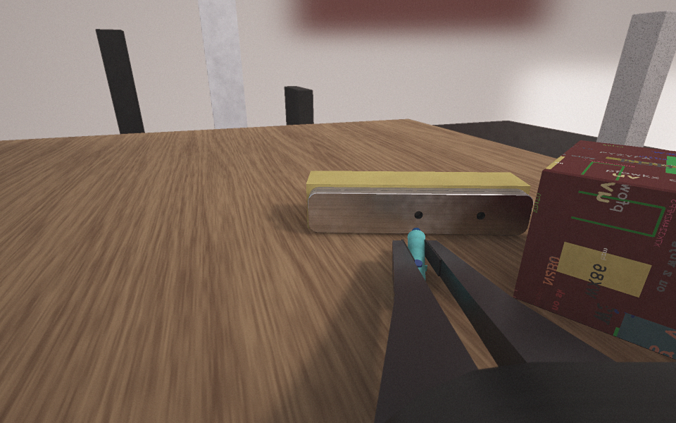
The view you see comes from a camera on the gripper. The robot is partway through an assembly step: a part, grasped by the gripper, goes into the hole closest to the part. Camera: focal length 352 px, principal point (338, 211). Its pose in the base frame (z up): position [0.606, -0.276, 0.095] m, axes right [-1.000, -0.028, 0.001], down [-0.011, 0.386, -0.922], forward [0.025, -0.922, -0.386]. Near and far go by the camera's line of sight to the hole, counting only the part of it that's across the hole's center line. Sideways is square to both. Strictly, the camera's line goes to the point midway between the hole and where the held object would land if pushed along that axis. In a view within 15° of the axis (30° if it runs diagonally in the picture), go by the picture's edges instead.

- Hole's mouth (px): (418, 215)
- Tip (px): (416, 231)
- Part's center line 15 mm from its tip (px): (416, 248)
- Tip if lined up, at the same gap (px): (426, 231)
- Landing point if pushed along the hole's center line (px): (409, 214)
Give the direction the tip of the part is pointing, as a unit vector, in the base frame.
[-0.16, -0.98, 0.16]
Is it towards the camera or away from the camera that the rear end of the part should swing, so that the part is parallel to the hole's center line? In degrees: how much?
4° towards
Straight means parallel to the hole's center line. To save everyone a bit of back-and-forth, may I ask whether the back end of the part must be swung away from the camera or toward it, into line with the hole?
Toward
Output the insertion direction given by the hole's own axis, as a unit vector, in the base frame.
[0.00, -1.00, 0.00]
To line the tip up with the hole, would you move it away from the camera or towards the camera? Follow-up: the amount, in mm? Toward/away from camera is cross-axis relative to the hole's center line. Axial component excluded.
2.6 mm away
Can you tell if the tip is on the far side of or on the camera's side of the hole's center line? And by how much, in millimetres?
2.6 mm to the camera's side
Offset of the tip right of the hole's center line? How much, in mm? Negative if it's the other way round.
-4.6
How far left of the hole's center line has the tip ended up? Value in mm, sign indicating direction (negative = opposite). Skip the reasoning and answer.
4.6
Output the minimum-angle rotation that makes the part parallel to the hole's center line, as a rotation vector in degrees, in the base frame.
[9, 0, 9]
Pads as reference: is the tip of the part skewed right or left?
Right
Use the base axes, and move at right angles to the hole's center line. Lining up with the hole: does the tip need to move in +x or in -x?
-x
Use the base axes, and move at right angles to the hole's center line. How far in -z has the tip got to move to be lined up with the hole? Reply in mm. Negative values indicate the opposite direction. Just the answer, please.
0.4
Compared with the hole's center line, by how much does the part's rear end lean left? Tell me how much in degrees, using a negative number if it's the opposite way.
12
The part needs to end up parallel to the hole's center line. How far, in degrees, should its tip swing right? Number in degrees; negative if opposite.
-12
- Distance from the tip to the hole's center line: 5.3 mm
